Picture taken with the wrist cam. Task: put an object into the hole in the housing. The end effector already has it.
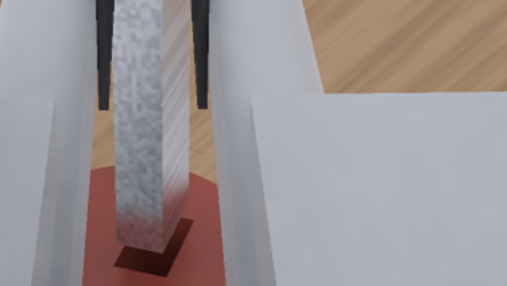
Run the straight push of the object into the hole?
Yes. It's lined up and straight, so push it straight in.
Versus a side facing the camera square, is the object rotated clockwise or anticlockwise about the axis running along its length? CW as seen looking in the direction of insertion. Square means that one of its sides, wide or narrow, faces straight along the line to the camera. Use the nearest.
clockwise
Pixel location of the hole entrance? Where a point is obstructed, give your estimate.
(154, 242)
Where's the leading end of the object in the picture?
(153, 222)
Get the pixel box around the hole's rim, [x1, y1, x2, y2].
[112, 209, 194, 277]
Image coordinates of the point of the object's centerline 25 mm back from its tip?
(152, 43)
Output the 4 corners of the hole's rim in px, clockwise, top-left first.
(143, 209), (194, 220), (166, 277), (112, 266)
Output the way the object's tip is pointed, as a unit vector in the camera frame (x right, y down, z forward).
[-0.02, 0.91, 0.42]
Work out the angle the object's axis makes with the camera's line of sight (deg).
52 deg
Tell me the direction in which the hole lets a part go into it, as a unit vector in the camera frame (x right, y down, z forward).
[-0.02, 0.91, 0.42]
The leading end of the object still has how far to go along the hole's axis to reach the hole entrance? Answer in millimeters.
2.7 mm
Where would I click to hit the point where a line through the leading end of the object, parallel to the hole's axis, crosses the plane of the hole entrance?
(153, 240)
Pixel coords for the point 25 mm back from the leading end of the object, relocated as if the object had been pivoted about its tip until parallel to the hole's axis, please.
(152, 43)
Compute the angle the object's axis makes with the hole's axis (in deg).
0 deg
